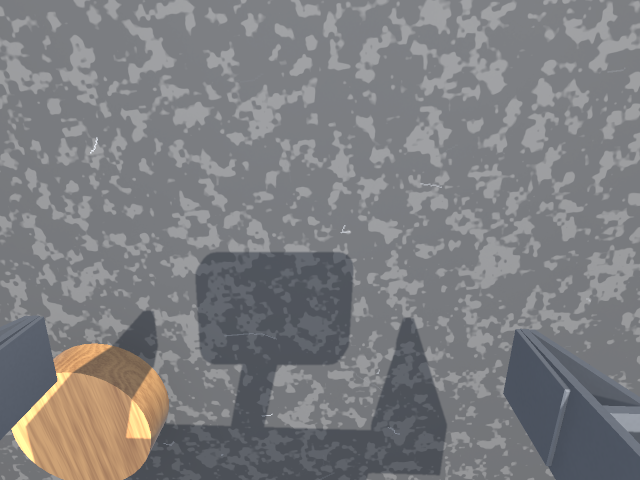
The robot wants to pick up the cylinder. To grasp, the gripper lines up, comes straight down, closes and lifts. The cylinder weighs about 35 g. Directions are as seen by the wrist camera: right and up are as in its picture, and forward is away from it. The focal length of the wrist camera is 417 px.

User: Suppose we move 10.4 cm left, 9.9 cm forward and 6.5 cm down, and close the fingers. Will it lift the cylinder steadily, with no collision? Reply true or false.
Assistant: true

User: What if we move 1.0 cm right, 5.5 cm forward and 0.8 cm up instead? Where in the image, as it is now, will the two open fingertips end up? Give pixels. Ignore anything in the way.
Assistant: (177, 288) and (467, 295)

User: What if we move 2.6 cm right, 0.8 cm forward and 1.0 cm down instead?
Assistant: (176, 381) and (600, 393)

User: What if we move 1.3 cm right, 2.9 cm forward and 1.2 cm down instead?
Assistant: (158, 364) and (509, 374)

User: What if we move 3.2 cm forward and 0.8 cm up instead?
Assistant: (120, 296) and (462, 305)

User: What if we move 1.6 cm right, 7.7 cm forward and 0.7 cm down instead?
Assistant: (210, 317) and (462, 324)

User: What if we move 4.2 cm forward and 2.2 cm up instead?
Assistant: (133, 249) and (450, 257)
